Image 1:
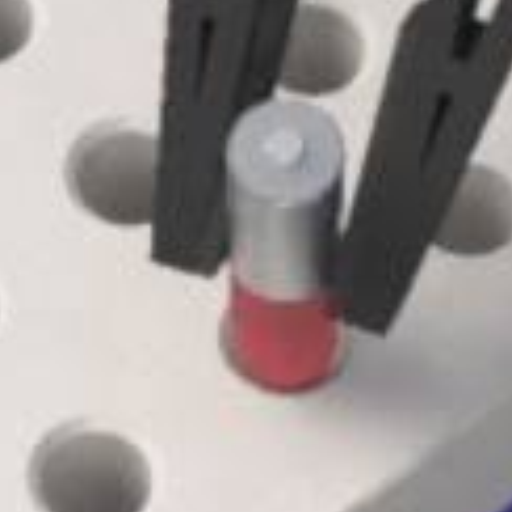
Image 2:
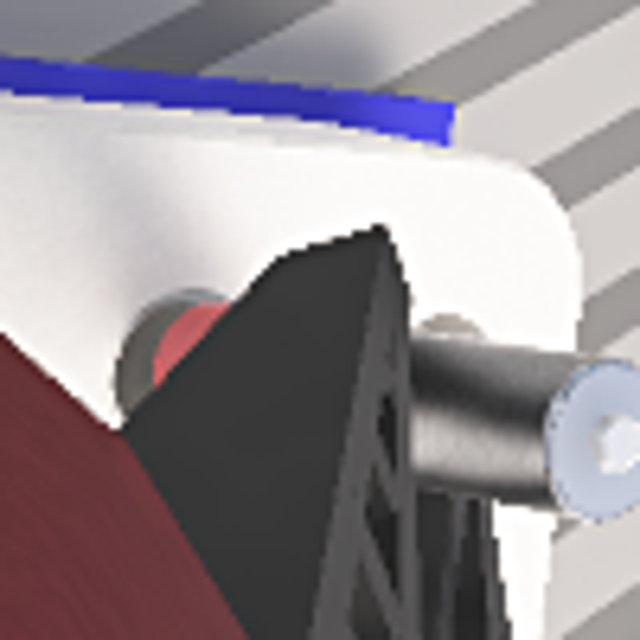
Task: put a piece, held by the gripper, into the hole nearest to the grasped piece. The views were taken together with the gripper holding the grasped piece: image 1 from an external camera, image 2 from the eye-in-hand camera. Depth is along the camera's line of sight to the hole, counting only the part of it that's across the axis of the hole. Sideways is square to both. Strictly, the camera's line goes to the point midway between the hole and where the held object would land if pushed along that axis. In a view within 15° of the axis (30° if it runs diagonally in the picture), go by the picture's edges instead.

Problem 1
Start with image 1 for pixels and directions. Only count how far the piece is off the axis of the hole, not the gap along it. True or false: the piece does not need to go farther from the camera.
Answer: False

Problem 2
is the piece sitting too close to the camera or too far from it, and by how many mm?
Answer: too close to the camera, 1.0 mm

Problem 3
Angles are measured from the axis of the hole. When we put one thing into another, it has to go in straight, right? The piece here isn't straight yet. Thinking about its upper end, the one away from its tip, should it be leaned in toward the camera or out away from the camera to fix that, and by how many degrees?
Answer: Out away from the camera, 7 degrees.

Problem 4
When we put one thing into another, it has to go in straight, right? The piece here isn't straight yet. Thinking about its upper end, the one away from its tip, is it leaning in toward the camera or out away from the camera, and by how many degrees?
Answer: In toward the camera, 7 degrees.
